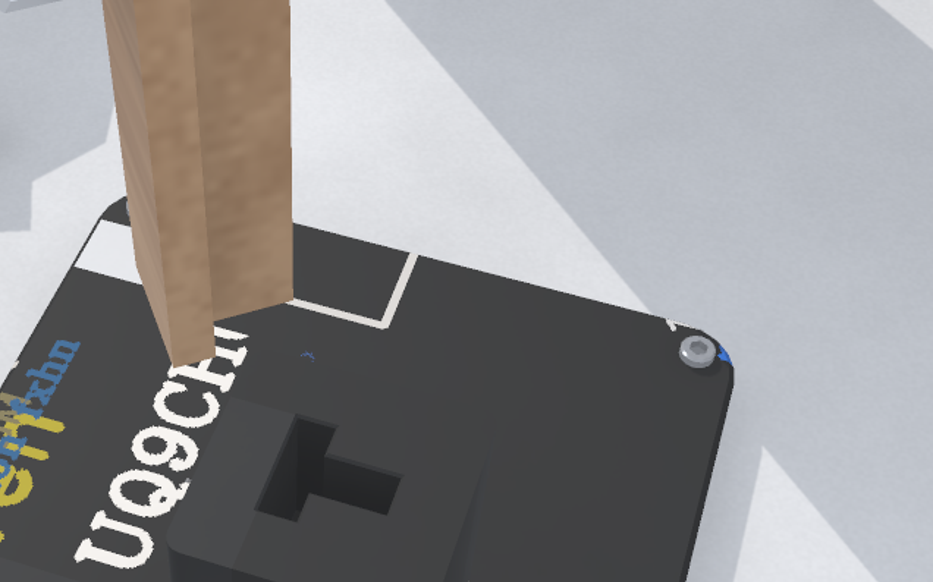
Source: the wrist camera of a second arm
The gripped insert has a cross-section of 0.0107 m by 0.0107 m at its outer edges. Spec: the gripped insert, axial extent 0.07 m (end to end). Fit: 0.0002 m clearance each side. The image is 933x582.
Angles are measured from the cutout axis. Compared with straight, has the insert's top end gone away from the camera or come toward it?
Toward
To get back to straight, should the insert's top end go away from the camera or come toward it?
Away
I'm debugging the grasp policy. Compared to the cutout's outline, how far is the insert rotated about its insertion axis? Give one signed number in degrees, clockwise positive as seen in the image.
-38°
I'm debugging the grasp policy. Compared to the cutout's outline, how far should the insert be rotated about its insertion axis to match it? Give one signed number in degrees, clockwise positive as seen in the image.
38°
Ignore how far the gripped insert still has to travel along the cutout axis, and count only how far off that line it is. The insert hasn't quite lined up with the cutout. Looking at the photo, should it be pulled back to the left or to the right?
It should be pulled back to the right.
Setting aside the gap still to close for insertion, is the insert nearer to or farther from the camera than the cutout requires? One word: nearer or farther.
nearer
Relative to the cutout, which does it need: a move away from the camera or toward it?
away
